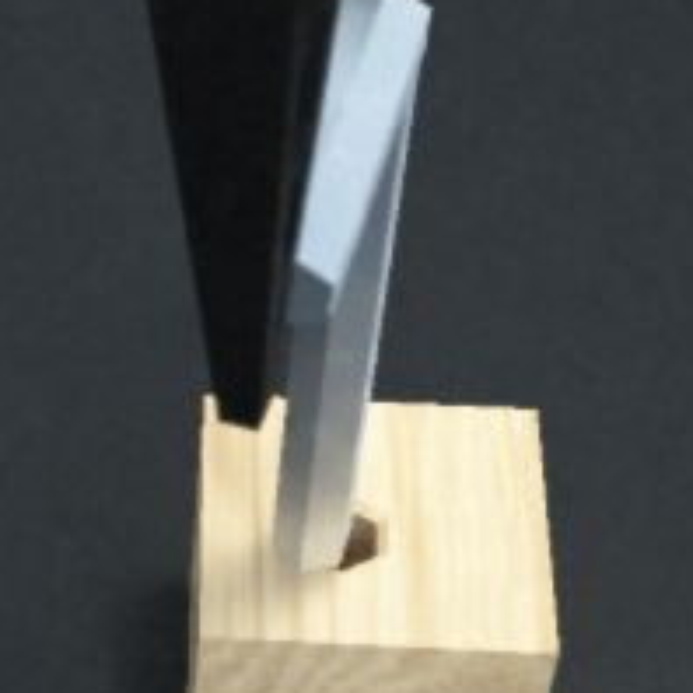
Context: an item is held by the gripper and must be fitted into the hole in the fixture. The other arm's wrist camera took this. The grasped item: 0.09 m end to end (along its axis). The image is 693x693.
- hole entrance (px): (341, 531)
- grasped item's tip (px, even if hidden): (310, 542)
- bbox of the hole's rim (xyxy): [304, 500, 378, 563]
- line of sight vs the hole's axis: 40°
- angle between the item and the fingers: 7°
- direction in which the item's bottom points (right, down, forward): [0.02, 0.57, 0.82]
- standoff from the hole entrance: 2 mm
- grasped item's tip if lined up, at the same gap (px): (343, 520)
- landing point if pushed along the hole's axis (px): (308, 553)
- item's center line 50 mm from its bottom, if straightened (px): (348, 244)
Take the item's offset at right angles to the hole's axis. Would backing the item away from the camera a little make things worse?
No
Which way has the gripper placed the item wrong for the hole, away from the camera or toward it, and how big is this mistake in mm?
Toward the camera, 4 mm.
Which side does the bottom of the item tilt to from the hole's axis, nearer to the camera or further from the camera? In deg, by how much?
further, 7°
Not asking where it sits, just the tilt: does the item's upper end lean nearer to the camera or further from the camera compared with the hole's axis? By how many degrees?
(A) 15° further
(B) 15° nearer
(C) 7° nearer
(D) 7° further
C
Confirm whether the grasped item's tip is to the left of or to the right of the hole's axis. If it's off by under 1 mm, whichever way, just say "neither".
left
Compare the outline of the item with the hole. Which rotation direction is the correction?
Counterclockwise
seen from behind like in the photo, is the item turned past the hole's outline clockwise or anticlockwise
clockwise
